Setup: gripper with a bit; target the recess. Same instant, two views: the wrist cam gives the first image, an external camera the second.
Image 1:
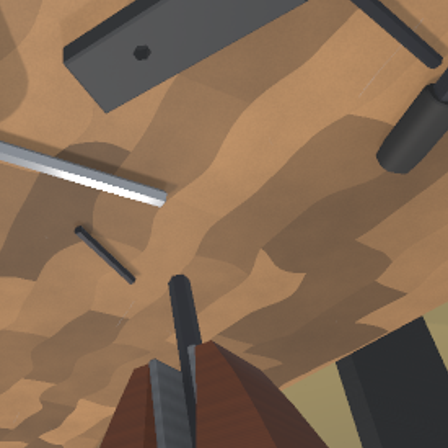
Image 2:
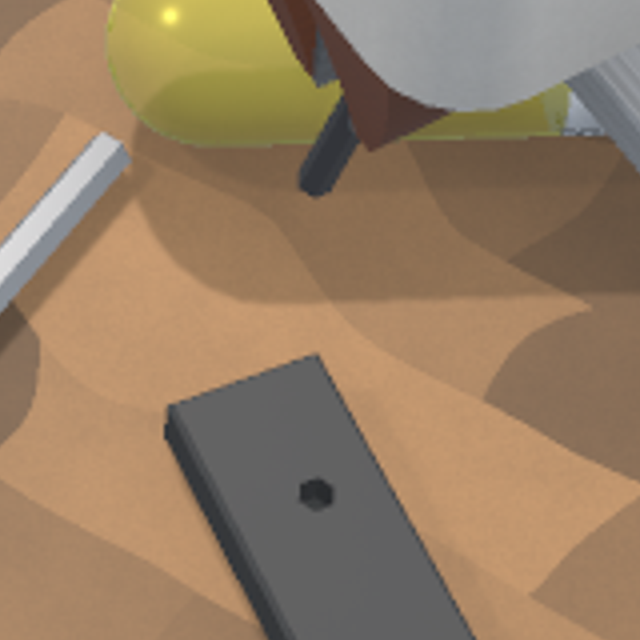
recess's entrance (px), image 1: (142, 52)
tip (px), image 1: (178, 280)
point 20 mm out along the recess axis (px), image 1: (147, 99)
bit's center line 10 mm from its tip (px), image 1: (185, 319)
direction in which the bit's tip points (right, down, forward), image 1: [0.03, -0.59, 0.81]
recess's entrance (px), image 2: (316, 494)
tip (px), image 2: (312, 184)
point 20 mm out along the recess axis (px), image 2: (328, 409)
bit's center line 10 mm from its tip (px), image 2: (341, 134)
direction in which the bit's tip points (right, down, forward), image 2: [-0.22, 0.57, 0.79]
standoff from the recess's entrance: 69 mm
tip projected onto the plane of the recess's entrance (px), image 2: (275, 505)
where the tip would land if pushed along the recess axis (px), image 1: (150, 68)
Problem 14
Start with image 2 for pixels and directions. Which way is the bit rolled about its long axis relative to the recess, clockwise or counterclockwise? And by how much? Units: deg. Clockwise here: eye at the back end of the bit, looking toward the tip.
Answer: Can't tell exactly from this view: probably between 1 degree clockwise and 27 degrees counterclockwise. A closer look or another angle would help.
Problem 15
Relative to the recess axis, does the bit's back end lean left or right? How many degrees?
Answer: 14 degrees right
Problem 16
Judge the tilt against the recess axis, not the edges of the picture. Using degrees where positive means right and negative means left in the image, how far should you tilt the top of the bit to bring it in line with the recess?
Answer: -14°
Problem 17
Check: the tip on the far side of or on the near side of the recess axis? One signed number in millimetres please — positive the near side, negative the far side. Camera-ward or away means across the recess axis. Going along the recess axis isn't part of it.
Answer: 2
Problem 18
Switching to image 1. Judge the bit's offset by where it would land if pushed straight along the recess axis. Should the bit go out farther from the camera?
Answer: No
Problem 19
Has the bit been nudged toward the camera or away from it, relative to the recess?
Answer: Away from it
